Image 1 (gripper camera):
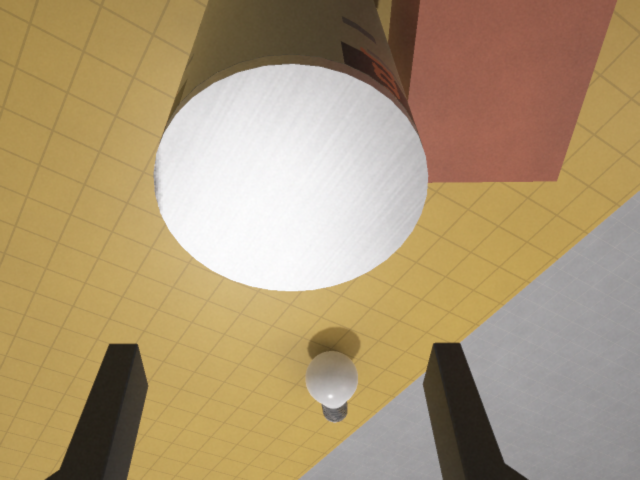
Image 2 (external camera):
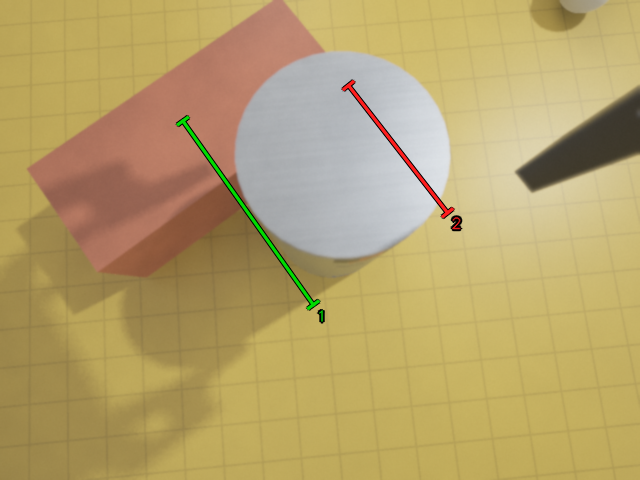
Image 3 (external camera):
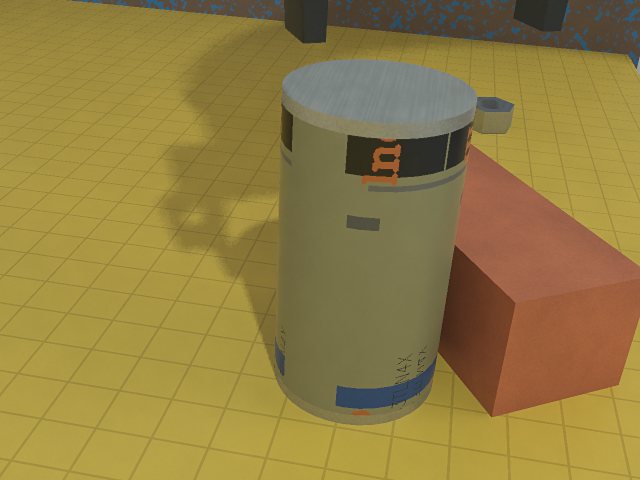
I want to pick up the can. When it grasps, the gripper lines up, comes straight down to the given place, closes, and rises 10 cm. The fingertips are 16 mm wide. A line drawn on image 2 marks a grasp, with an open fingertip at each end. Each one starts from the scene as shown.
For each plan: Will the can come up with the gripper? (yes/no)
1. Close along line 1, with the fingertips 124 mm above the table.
no
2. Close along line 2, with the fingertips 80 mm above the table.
no
